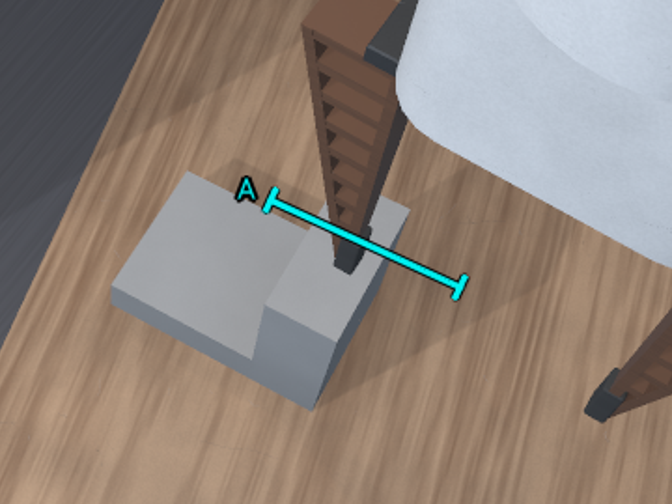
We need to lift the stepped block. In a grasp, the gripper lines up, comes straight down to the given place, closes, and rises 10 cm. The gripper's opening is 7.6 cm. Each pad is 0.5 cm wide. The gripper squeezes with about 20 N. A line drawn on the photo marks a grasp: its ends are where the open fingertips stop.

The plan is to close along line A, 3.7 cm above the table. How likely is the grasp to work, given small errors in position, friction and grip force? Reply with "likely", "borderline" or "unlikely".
likely
